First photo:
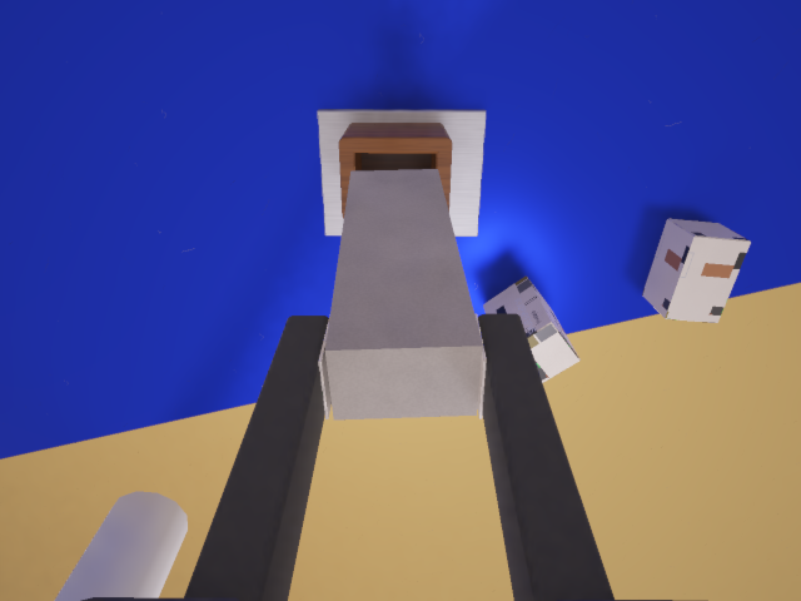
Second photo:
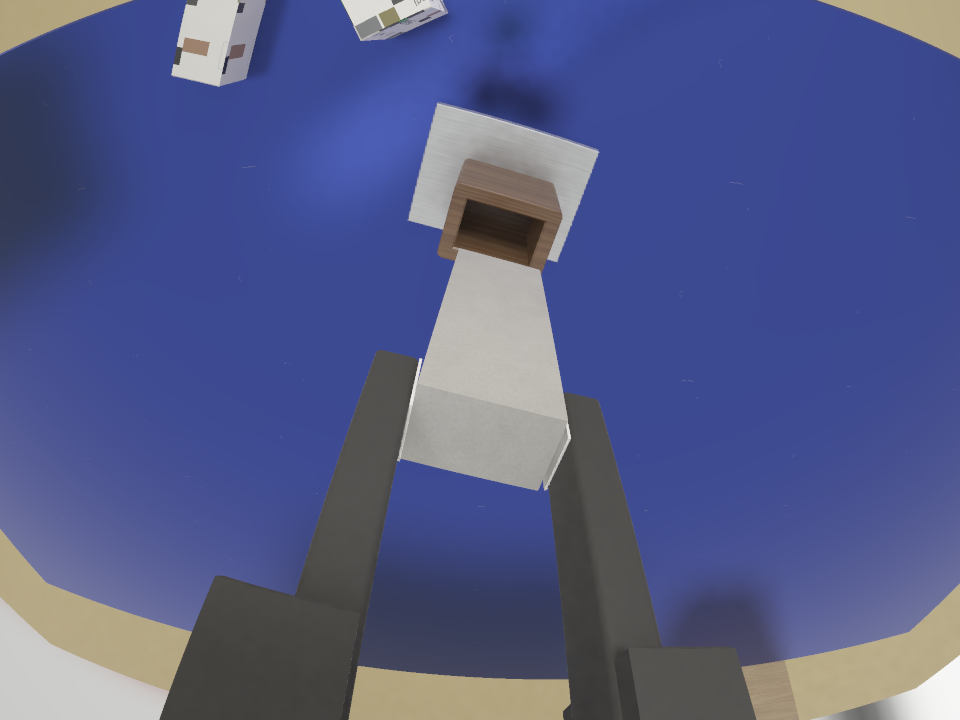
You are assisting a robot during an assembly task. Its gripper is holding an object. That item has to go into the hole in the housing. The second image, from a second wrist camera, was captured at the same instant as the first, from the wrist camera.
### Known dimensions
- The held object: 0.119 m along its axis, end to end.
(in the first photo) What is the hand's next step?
Tilt the object's rear end 8 deg up in the image, pivoting on its tip. Move the object 4.6 mm down in the image. Then push it straight in.
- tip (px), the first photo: (395, 195)
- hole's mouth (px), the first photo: (395, 180)
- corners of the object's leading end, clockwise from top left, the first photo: (350, 171), (437, 168), (436, 218), (354, 221)
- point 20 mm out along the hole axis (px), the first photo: (395, 190)
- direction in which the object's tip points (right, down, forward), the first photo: [-0.03, -0.56, 0.83]
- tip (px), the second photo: (492, 282)
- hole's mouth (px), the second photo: (498, 234)
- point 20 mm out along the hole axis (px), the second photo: (497, 249)
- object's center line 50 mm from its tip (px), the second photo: (489, 327)
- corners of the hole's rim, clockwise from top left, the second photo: (467, 199), (545, 222), (528, 268), (453, 247)
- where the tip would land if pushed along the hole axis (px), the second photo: (495, 242)
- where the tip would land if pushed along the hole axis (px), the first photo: (395, 171)
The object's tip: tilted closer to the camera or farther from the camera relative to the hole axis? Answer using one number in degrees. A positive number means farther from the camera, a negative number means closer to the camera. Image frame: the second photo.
+8
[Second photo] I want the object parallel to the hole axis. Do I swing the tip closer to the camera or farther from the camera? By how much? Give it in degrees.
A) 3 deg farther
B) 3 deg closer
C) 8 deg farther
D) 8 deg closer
D
